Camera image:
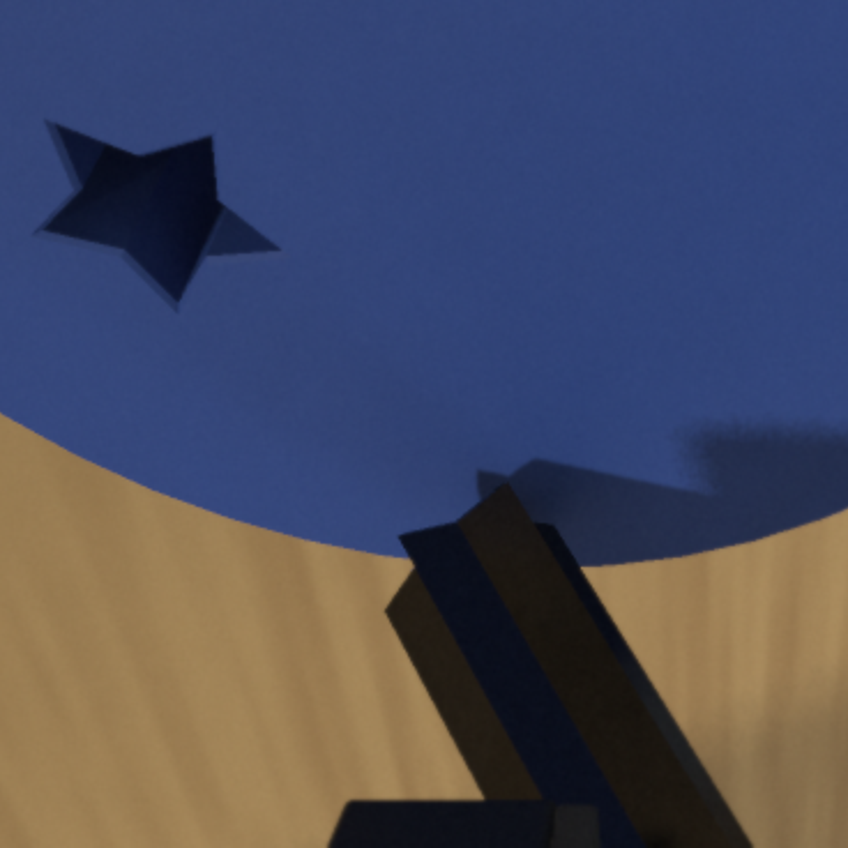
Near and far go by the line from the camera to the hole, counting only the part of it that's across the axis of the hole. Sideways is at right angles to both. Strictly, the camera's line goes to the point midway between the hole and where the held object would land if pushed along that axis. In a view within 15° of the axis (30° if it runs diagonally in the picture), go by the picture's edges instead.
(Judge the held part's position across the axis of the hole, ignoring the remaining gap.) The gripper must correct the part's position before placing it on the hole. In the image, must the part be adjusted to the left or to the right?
To the left

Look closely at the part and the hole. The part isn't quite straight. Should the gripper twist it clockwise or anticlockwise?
clockwise

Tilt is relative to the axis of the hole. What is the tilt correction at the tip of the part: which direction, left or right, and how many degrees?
Right, 35°

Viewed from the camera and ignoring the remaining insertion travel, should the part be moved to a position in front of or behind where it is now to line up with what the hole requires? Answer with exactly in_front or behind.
in_front

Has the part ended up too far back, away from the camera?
Yes

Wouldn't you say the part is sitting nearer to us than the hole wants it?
No
